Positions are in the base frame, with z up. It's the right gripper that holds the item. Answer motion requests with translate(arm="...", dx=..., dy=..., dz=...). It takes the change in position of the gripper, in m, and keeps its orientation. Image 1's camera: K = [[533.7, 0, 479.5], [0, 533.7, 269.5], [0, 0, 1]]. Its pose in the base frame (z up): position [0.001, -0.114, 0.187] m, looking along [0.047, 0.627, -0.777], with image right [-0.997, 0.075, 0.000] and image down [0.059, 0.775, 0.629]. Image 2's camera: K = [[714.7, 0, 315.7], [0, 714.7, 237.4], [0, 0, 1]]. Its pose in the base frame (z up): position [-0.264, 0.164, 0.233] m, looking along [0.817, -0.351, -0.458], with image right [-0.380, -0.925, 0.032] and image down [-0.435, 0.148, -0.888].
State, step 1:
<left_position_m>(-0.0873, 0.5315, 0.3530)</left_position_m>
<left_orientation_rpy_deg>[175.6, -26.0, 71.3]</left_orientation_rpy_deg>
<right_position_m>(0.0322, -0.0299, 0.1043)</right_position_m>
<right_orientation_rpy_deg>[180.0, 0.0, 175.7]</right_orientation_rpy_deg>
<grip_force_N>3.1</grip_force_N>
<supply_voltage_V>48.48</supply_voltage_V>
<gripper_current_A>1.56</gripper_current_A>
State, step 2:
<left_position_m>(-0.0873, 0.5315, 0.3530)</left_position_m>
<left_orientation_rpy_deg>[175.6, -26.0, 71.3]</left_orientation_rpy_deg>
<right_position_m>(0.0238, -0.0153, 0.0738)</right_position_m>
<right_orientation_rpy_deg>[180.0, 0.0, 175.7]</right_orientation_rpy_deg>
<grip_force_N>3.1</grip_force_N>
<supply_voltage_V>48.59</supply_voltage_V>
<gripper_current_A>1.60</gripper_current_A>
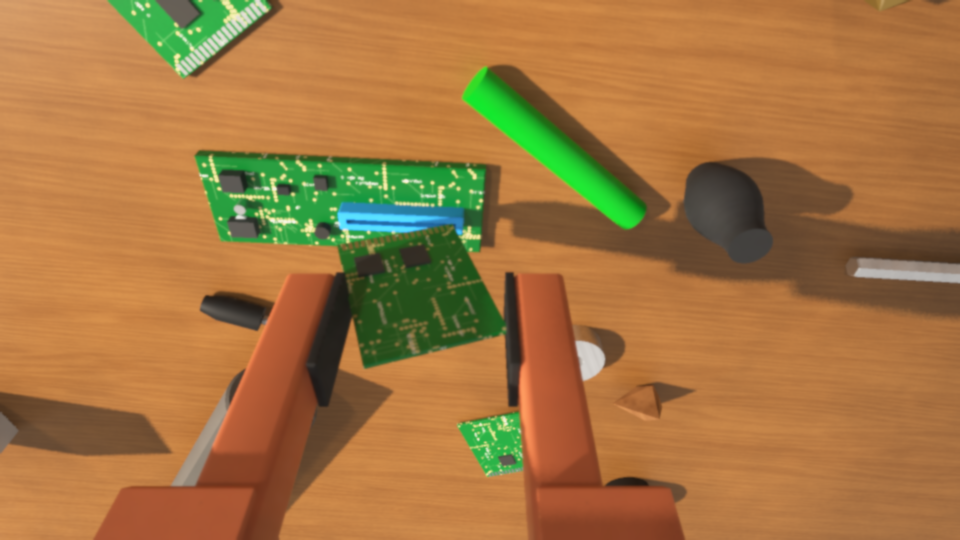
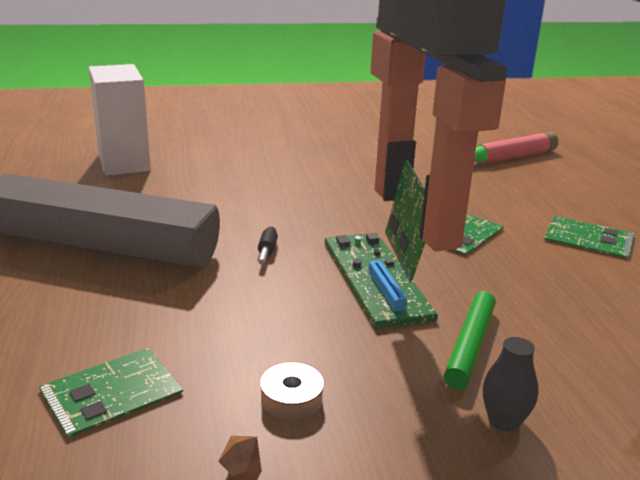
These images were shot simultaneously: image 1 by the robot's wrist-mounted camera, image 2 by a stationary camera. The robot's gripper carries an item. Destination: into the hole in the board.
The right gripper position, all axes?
(0.0238, -0.0153, 0.0738)

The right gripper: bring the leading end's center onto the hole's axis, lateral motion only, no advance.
translate(arm="right", dx=0.0008, dy=0.0048, dz=0.0000)

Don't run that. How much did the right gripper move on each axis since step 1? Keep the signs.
(-0.0084, 0.0146, -0.0305)

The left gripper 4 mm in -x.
translate(arm="left", dx=-0.0040, dy=0.0000, dz=0.0000)
